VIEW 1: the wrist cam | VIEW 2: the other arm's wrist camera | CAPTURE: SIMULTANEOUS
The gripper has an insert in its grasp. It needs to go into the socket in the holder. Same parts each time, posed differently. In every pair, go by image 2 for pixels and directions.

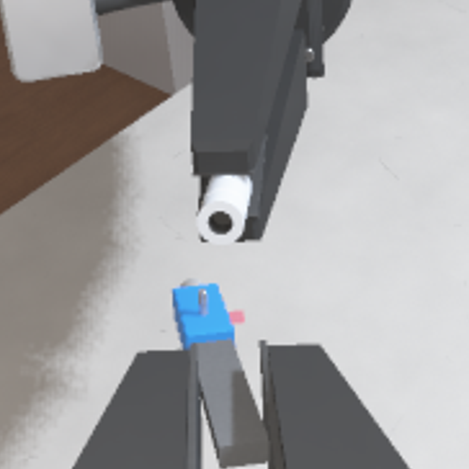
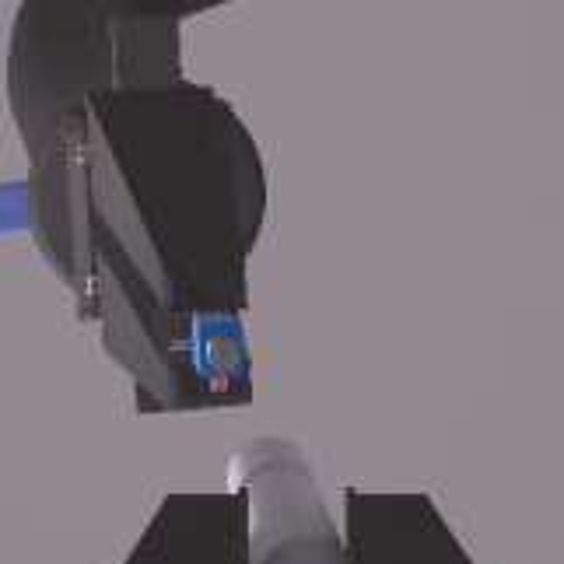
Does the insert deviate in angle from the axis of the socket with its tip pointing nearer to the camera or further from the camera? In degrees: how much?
Nearer, 15°

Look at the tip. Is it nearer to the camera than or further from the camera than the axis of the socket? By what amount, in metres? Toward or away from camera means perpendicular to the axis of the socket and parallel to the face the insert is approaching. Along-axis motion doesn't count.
Nearer, 0.0017 m

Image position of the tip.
(224, 354)

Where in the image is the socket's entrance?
(268, 474)

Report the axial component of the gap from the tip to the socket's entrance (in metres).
0.0329 m

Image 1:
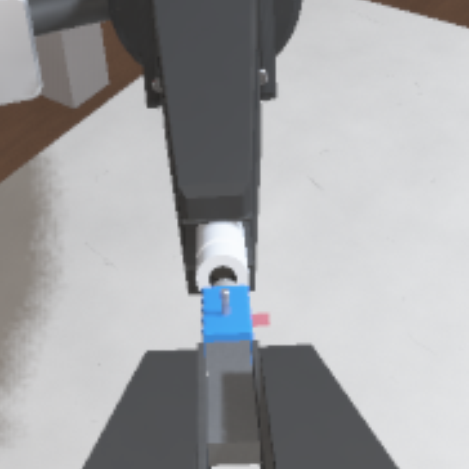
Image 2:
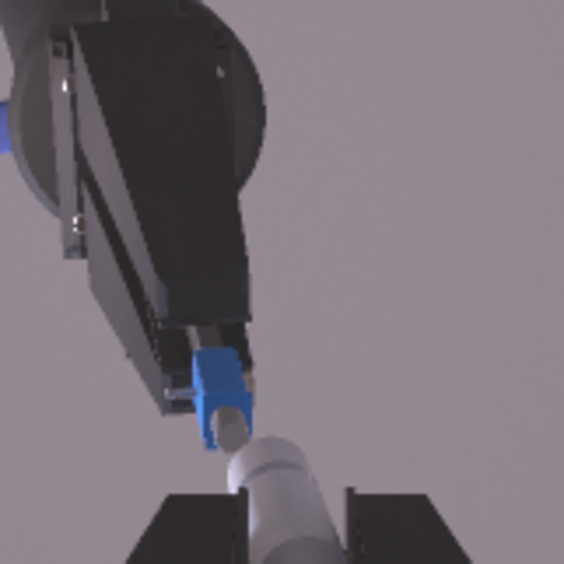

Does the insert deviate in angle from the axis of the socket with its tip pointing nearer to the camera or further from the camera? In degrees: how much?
0°

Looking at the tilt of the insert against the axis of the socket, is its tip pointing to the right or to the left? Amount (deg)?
0°

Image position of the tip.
(232, 438)

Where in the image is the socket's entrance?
(268, 474)

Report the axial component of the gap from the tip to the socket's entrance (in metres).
0.0105 m

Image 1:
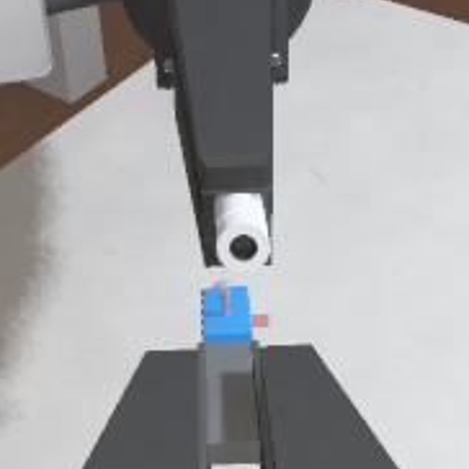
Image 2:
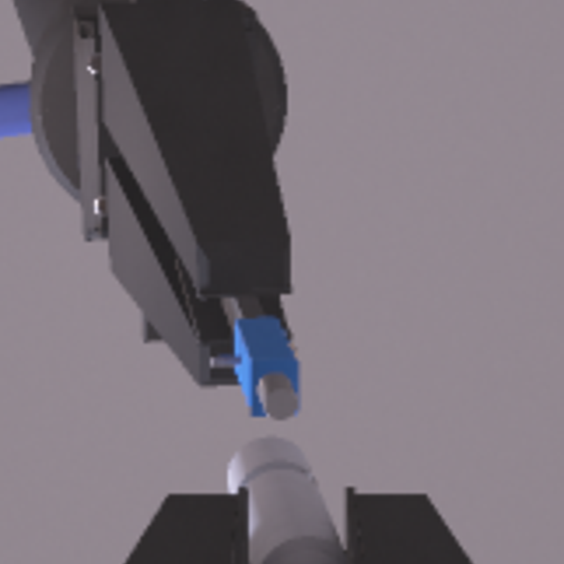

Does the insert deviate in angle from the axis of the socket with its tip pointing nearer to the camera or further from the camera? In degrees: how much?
0°

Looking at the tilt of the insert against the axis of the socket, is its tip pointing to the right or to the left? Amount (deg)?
0°

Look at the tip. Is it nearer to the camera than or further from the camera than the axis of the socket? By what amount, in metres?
Nearer, 0.0025 m

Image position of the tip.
(281, 404)

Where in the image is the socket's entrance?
(268, 474)

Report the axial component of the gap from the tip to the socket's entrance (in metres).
0.0104 m

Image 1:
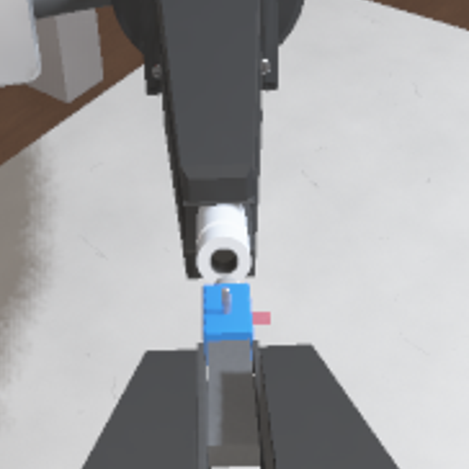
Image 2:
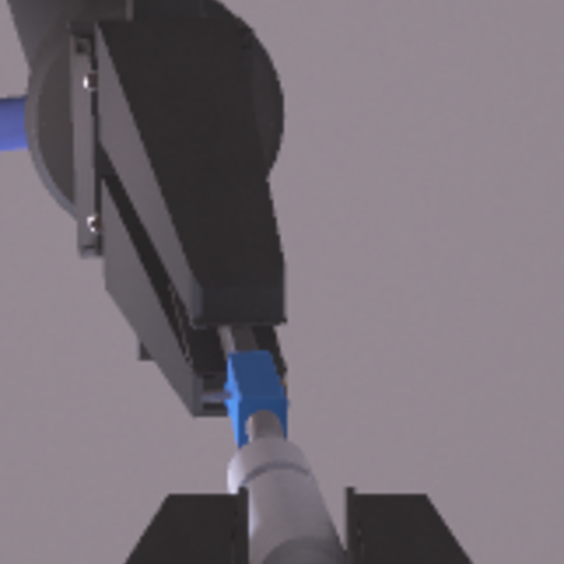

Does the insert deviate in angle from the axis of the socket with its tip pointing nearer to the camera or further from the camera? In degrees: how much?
0°

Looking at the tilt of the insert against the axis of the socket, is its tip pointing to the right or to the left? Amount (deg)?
Left, 1°

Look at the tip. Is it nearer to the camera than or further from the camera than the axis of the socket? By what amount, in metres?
Further, 0.0005 m

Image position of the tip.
(268, 444)

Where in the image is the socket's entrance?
(268, 474)

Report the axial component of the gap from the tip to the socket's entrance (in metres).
0.0078 m

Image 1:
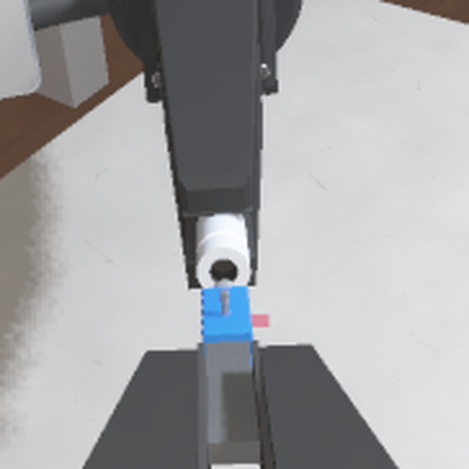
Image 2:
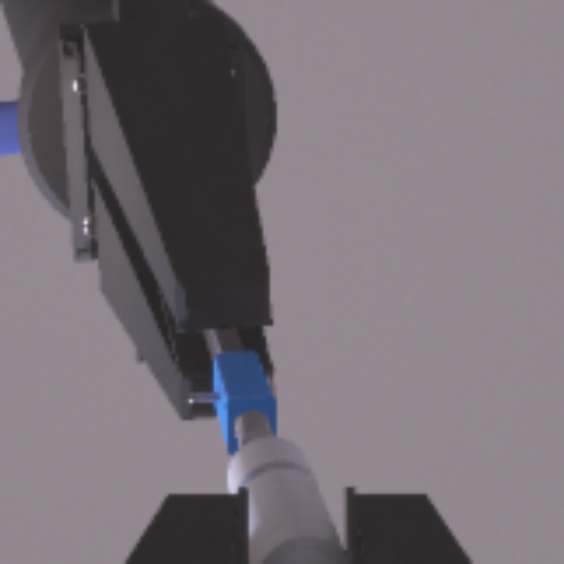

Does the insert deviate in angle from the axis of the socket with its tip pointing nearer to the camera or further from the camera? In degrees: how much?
0°

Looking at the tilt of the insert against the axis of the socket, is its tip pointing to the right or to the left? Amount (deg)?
0°

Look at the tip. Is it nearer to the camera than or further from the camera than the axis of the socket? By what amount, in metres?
0.0000 m

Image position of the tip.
(258, 444)

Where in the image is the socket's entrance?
(268, 474)

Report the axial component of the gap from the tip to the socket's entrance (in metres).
0.0079 m

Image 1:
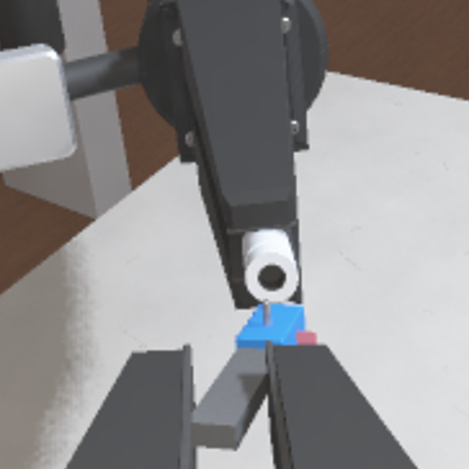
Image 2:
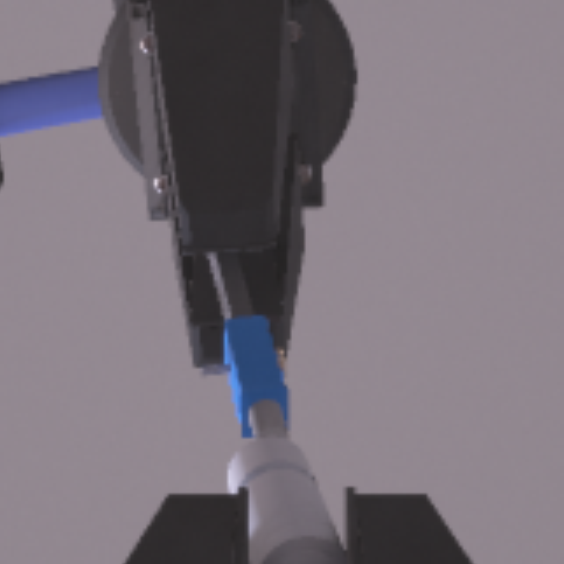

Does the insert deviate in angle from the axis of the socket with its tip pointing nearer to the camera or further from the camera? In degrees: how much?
Further, 16°

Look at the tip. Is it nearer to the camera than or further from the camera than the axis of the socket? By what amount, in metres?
Further, 0.0023 m

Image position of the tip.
(272, 439)

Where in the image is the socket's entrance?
(268, 474)

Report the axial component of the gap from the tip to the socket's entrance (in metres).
0.0123 m
